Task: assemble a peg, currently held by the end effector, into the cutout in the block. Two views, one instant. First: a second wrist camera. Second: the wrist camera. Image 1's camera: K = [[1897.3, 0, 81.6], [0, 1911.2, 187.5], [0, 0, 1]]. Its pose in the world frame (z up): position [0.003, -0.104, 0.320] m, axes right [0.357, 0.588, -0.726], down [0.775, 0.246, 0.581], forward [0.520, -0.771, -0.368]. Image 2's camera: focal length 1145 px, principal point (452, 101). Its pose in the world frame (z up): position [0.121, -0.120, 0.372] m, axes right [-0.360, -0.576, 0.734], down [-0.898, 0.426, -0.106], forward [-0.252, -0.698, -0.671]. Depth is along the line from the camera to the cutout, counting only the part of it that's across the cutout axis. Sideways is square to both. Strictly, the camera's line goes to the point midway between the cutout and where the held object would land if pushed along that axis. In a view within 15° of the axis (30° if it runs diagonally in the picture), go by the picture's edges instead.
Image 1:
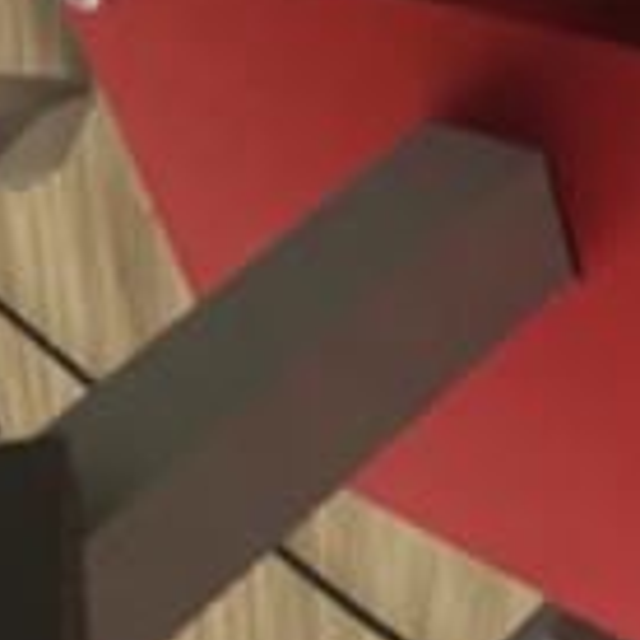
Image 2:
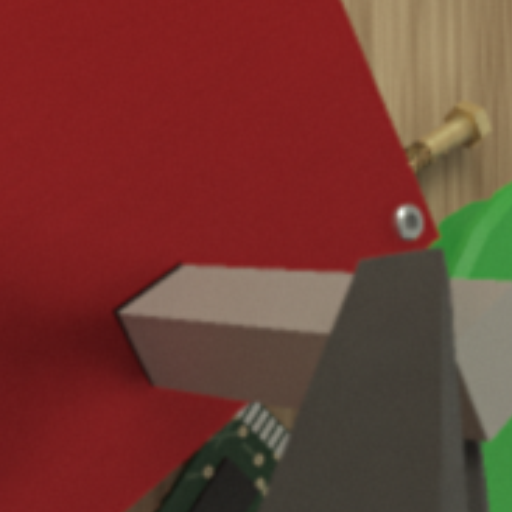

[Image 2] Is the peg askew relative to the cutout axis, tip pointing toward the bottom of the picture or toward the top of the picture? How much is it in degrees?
Up, 2°
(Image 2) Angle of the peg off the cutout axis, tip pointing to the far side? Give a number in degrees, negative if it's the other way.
-1
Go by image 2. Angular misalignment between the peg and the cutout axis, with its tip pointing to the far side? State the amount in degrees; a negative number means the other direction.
-1
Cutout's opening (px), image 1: (503, 197)
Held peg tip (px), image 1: (498, 198)
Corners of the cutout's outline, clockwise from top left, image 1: (423, 114), (548, 152), (586, 282), (464, 238)
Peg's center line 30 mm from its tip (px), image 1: (160, 486)
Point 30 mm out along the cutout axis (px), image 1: (172, 500)
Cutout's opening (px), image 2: (166, 323)
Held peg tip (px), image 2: (169, 325)
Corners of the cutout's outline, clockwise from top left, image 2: (111, 310), (180, 261), (217, 336), (151, 388)
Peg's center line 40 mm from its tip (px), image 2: (420, 351)
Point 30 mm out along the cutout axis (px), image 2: (339, 331)
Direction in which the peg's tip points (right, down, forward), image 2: [-0.75, 0.07, 0.66]
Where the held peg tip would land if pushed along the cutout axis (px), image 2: (167, 324)
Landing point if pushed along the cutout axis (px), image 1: (502, 195)
